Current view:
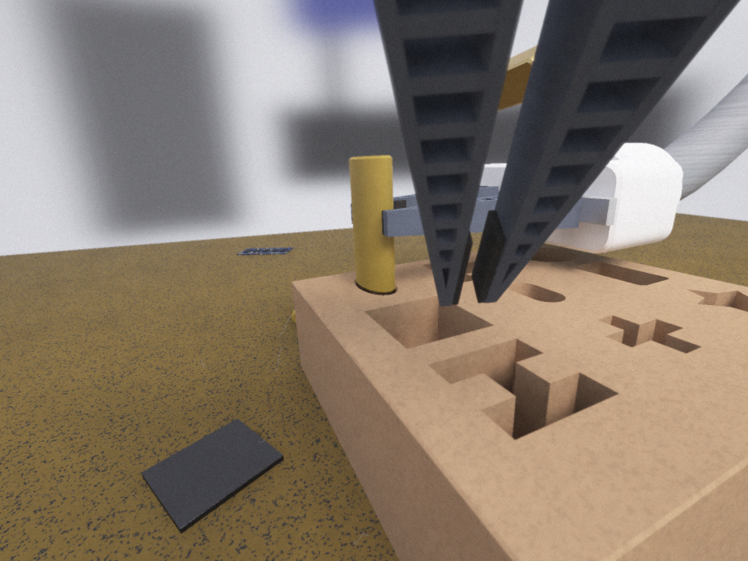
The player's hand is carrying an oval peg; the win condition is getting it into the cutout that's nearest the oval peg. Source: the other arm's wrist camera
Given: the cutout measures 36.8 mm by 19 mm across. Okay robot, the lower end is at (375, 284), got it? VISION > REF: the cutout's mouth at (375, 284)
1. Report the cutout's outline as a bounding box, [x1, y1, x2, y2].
[356, 276, 395, 294]
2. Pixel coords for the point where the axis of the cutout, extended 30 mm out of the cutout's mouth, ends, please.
(372, 233)
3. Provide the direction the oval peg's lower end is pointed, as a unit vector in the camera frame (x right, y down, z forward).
[0.03, 0.95, 0.30]
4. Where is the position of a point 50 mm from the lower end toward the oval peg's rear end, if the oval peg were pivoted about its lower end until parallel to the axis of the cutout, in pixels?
(371, 195)
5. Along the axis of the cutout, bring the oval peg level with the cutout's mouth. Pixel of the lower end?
(375, 284)
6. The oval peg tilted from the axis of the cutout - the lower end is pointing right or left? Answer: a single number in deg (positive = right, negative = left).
0
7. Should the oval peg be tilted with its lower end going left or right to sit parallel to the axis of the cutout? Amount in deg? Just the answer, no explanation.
0°
